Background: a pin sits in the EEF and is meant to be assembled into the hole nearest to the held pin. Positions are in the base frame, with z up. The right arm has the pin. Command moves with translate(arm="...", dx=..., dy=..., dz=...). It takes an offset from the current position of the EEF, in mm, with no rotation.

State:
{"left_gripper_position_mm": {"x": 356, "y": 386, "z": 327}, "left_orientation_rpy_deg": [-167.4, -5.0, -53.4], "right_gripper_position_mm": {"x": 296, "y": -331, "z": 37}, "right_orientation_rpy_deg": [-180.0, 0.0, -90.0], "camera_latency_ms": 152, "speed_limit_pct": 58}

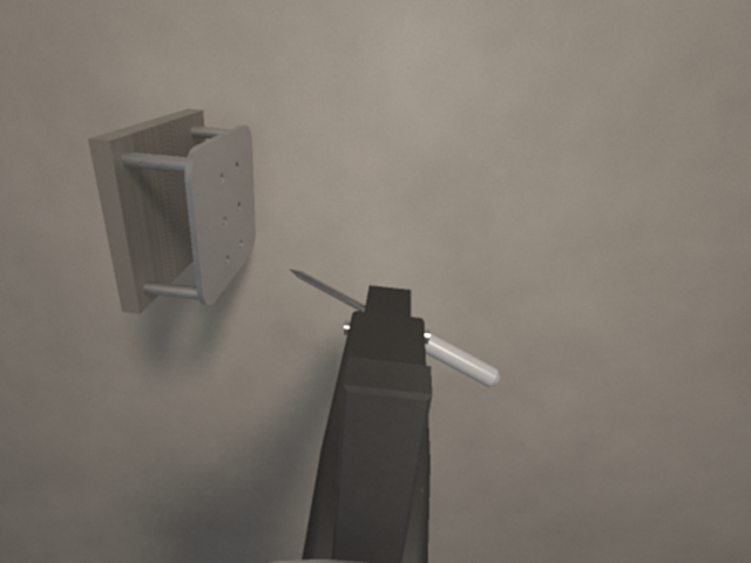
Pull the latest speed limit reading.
58%
